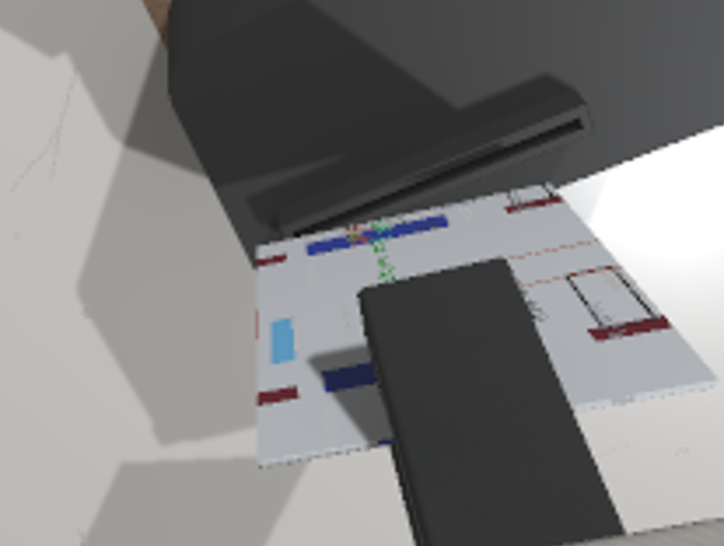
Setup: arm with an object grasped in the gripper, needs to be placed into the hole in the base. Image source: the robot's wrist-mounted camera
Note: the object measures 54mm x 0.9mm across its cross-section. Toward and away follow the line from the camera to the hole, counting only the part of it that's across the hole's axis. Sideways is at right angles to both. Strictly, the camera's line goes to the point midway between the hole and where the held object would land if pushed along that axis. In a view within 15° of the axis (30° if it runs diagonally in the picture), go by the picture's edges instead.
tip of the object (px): (399, 217)
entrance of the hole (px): (432, 182)
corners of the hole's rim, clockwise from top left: (292, 233), (578, 118), (582, 129), (296, 242)
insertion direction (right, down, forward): [0.04, -0.57, 0.82]
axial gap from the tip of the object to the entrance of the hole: 5.9 mm
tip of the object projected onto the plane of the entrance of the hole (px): (394, 202)
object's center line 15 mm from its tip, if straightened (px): (414, 259)
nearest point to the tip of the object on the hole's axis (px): (438, 197)

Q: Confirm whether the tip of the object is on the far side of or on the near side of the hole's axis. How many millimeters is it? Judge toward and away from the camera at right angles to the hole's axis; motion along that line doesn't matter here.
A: far side, 1.1 mm

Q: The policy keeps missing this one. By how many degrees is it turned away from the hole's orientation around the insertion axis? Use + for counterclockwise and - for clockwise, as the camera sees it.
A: -11°

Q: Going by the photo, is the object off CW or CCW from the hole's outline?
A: It's off 11° CW.

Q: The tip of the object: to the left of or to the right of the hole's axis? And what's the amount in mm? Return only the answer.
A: left, 7.8 mm

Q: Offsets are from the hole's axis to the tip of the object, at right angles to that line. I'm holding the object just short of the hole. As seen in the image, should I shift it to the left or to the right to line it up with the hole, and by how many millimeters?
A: To the right, 7.8 mm

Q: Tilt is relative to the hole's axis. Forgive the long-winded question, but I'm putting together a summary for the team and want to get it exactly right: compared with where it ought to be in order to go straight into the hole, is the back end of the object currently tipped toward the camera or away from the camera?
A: Toward
